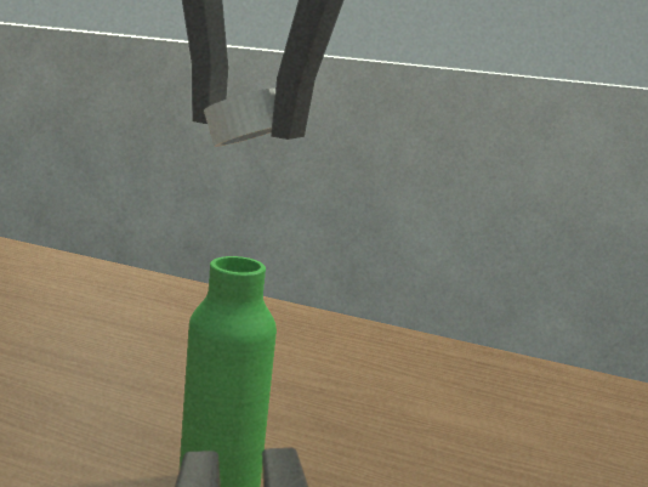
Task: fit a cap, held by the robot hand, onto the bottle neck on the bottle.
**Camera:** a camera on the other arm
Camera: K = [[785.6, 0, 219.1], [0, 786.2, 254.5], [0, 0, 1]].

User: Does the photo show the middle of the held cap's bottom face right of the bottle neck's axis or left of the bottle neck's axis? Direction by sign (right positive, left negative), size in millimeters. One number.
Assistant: 0.5
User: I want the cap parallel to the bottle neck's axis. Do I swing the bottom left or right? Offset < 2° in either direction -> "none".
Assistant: left
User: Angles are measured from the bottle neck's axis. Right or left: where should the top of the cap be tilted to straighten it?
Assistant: right
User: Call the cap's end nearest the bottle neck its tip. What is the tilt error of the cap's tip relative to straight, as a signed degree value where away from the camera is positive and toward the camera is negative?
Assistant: -14°
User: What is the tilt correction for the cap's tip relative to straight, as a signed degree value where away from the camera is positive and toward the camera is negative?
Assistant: +14°
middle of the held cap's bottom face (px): [250, 136]
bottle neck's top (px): [237, 264]
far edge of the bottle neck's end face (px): [238, 256]
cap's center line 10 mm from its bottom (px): [243, 109]
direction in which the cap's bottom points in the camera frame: [0.27, 0.96, 0.05]
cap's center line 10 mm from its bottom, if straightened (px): [252, 108]
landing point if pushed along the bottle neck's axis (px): [239, 264]
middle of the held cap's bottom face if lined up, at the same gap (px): [249, 136]
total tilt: 25°
